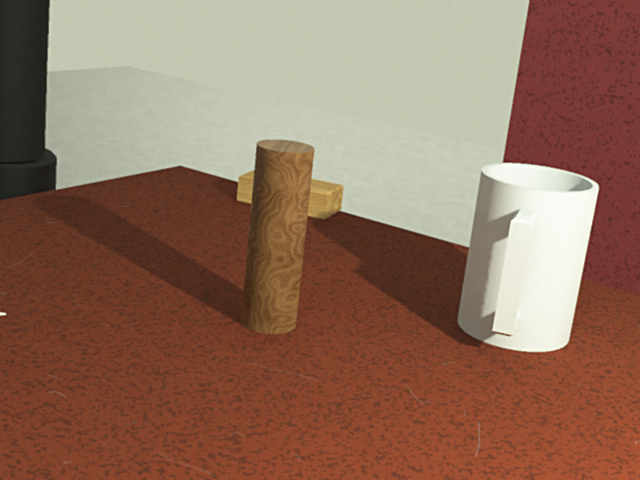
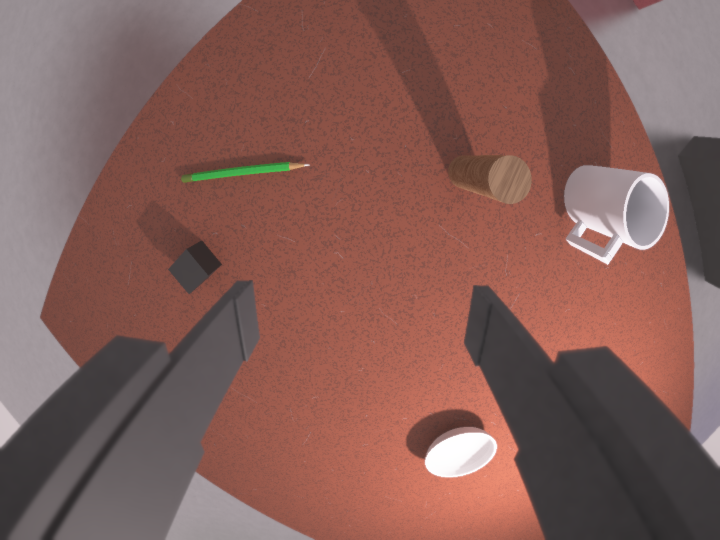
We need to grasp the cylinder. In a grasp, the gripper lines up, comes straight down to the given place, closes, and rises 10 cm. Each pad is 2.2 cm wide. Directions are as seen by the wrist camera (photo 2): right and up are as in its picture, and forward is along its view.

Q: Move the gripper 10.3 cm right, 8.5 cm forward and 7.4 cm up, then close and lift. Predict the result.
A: The fingers miss it, and close on air.
